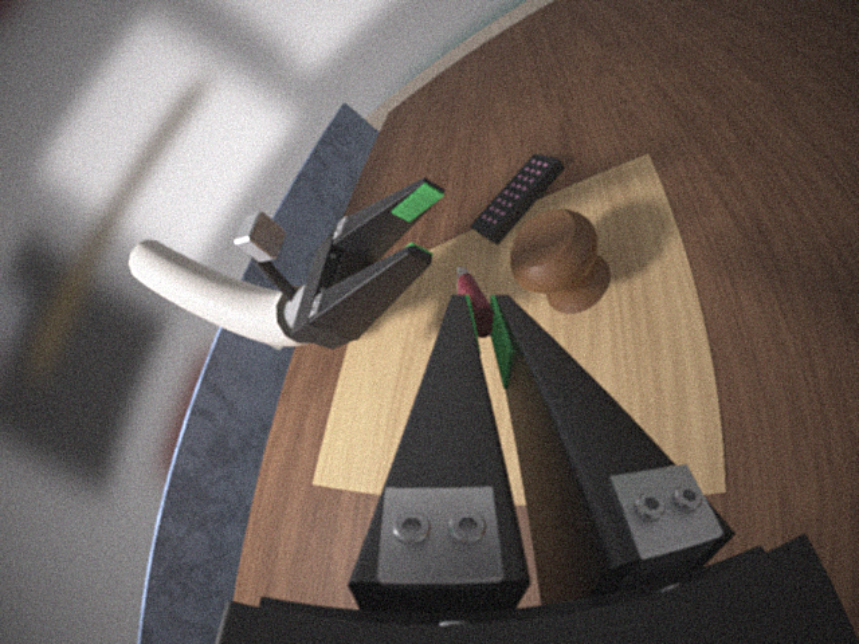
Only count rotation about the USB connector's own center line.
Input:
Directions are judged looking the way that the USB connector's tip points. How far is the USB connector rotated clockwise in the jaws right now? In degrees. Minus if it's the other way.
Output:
-1
